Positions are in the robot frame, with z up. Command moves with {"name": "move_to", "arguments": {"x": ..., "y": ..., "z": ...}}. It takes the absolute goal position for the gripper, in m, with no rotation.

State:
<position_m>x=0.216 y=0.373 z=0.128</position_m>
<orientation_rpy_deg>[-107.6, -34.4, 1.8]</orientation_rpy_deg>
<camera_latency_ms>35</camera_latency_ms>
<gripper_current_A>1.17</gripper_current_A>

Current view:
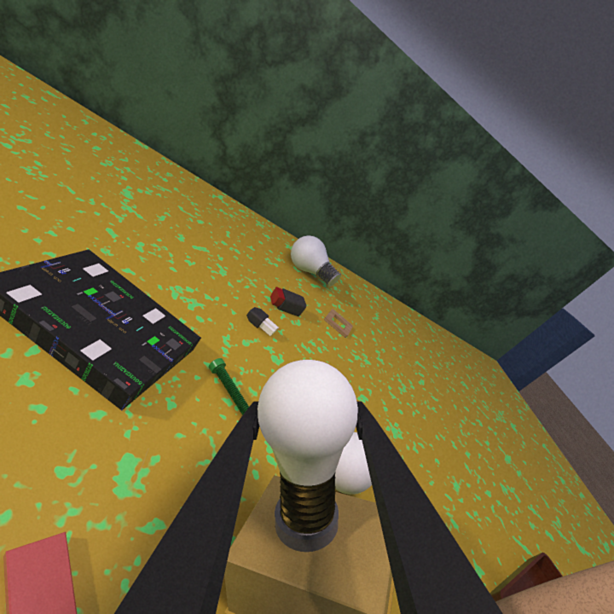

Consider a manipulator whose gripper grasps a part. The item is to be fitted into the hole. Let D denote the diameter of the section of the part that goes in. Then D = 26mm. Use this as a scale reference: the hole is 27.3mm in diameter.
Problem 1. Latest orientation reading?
[-107.6, -34.4, 1.8]

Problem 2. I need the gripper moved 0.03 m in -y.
{"name": "move_to", "arguments": {"x": 0.216, "y": 0.343, "z": 0.128}}
